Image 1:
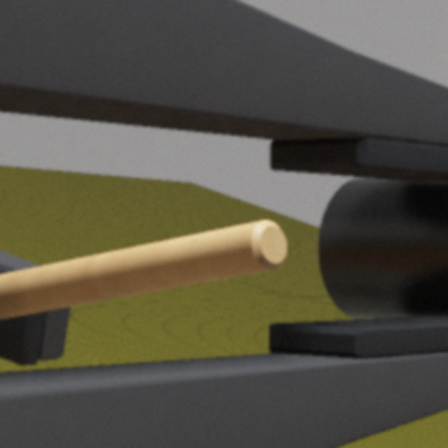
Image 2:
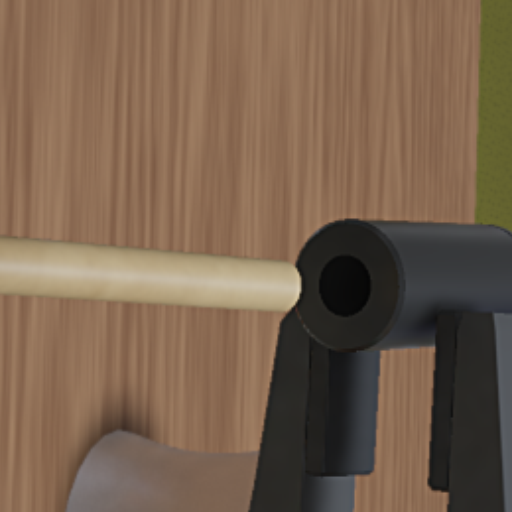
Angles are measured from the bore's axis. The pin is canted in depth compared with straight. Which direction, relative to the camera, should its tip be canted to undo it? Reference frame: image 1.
Away from the camera
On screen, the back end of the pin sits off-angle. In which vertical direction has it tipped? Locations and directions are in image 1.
Down
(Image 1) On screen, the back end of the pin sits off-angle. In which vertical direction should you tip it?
Up
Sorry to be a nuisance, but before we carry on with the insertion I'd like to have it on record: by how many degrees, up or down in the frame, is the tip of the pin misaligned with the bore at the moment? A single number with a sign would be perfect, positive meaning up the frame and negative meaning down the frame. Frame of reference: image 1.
+8.9°
